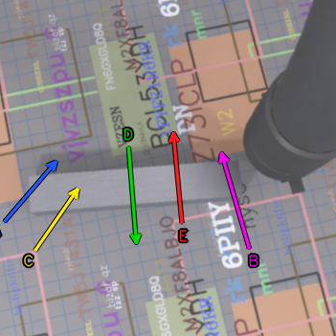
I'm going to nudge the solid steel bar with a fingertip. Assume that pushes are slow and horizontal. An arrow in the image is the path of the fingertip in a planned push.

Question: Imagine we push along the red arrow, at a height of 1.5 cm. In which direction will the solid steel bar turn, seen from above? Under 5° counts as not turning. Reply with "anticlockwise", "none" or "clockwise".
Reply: anticlockwise

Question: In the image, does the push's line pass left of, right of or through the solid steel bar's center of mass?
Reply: Right of it

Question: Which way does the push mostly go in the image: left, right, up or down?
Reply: up

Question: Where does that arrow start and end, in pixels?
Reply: From [181, 222] to [173, 133]
